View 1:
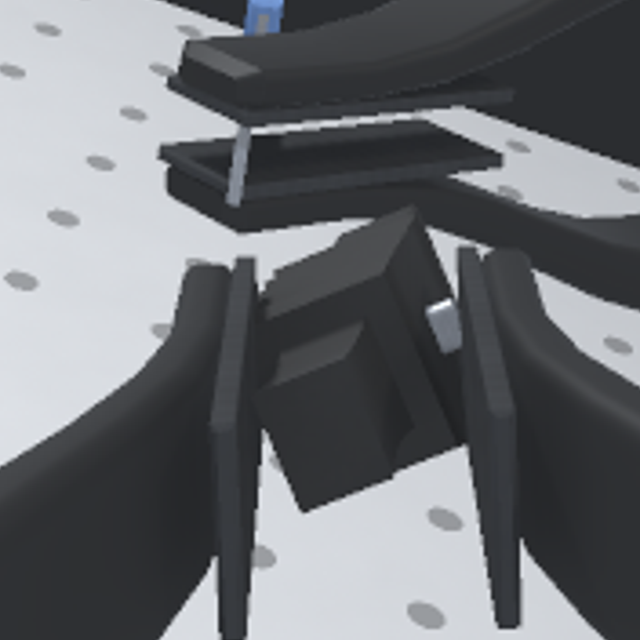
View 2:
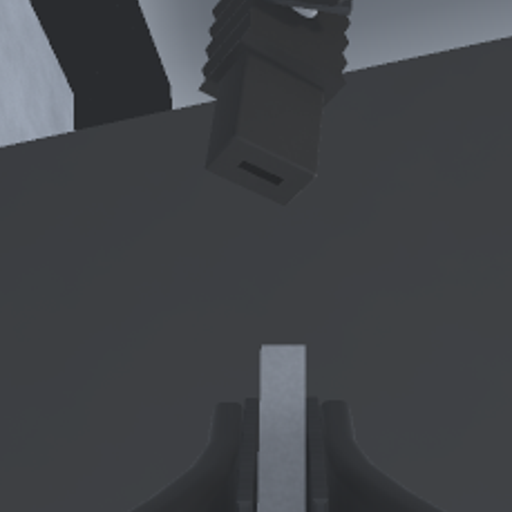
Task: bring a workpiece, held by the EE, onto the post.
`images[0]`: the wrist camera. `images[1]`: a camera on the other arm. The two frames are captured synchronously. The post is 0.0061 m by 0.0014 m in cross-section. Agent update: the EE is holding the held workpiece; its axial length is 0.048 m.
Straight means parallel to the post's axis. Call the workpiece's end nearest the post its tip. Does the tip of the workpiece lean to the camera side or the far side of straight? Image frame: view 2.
It leans to the camera side, by 9°.

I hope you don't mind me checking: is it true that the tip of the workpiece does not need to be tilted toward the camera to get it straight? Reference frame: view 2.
Yes

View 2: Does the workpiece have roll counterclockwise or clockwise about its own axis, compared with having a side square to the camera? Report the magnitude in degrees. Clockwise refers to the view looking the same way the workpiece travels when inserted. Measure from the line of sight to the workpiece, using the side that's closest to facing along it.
counterclockwise, 26°

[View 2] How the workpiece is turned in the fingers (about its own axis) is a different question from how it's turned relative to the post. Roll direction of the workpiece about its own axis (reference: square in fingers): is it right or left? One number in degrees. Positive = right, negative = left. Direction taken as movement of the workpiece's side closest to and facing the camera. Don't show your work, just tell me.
21

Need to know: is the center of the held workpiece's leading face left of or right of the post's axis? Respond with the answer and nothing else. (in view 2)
left

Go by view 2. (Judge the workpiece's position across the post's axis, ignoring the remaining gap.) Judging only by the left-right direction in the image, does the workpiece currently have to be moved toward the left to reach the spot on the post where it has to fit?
No

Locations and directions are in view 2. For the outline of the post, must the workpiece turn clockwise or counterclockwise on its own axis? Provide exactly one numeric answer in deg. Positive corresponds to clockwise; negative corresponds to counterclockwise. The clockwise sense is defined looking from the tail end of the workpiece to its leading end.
32

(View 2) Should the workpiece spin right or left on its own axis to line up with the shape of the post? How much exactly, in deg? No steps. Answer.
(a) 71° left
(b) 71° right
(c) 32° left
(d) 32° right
c

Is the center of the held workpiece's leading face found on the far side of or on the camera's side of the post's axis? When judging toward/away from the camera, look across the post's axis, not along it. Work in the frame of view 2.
camera's side

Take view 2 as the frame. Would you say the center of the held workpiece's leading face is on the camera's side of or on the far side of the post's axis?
camera's side
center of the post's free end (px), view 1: (237, 176)
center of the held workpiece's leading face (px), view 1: (403, 282)
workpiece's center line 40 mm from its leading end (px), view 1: (339, 403)
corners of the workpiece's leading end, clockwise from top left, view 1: (336, 235), (416, 203), (470, 329), (390, 360)
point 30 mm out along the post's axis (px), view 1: (221, 270)
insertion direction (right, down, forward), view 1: [-0.05, -0.16, 0.99]
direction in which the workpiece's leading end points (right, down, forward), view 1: [0.10, -0.07, 0.99]
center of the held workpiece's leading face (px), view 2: (260, 173)
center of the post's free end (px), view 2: (283, 347)
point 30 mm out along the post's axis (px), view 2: (285, 166)
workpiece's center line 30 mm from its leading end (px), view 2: (279, 24)
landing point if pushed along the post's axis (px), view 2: (258, 289)
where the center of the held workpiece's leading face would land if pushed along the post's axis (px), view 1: (398, 226)

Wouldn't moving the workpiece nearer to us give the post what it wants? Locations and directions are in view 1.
Yes

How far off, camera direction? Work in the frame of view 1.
4.8 mm too far from the camera.
